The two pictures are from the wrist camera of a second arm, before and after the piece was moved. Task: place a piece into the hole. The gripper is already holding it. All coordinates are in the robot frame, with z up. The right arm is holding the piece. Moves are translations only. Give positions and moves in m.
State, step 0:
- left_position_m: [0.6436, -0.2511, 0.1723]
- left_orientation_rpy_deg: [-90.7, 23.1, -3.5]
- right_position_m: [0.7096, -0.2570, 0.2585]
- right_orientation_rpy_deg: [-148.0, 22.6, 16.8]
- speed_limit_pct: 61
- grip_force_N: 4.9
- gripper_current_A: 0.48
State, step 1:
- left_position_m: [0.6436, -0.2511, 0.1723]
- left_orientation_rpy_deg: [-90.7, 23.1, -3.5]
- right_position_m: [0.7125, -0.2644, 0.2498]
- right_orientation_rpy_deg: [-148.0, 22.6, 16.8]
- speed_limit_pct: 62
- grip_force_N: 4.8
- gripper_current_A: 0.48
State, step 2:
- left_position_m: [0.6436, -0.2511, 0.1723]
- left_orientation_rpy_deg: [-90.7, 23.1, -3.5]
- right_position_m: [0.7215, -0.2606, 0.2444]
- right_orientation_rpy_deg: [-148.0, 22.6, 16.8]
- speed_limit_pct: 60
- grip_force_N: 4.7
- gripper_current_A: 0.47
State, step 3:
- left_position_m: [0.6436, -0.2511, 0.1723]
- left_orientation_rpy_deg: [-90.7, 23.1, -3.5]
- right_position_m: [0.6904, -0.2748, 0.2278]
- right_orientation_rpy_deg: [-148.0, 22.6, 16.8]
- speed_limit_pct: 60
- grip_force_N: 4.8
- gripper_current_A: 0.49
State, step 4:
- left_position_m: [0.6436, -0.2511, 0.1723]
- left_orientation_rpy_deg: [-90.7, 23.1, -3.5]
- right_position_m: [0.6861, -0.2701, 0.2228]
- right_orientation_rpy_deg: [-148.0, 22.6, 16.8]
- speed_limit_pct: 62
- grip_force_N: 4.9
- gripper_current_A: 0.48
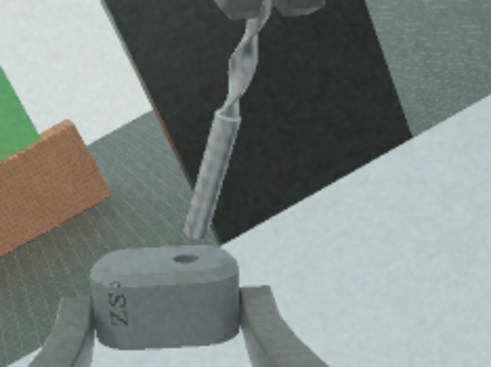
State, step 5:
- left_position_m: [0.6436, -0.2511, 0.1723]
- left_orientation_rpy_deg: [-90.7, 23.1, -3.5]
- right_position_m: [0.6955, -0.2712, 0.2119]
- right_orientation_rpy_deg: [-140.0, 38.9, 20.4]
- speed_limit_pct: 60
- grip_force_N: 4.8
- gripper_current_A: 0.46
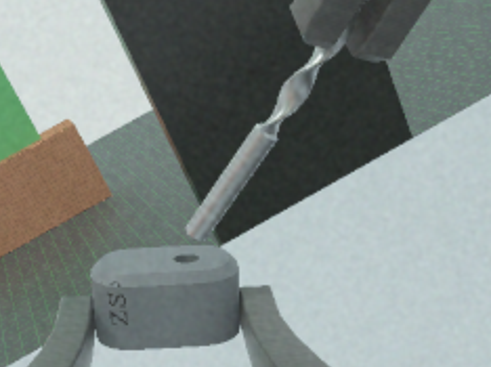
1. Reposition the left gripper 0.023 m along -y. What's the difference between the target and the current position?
[0.0000, -0.0230, 0.0000]

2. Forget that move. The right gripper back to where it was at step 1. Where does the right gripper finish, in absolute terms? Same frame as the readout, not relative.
[0.7125, -0.2644, 0.2498]
